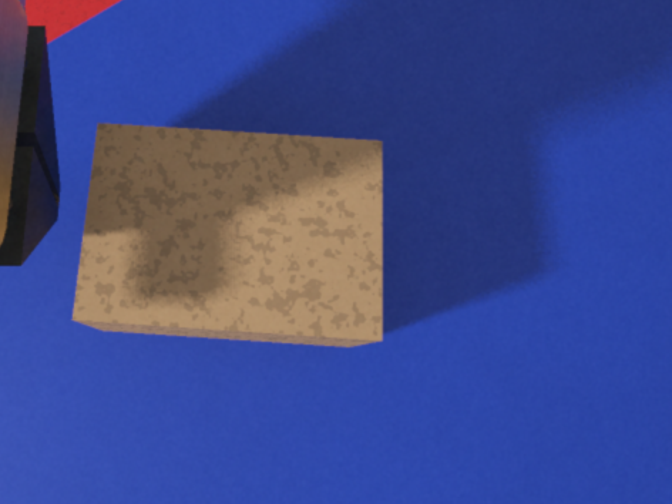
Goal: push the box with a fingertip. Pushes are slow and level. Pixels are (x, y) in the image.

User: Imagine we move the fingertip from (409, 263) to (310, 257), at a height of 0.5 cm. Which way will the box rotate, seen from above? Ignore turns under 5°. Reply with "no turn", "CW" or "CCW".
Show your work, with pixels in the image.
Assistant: In the image, it goes mostly left.
The center of mass is at (232, 242). Projected to the push's height, it's at (231, 252).
The push's line passes through the center of mass.
Pushing left, through the center of mass, slides it with almost no turn.
Answer: no turn
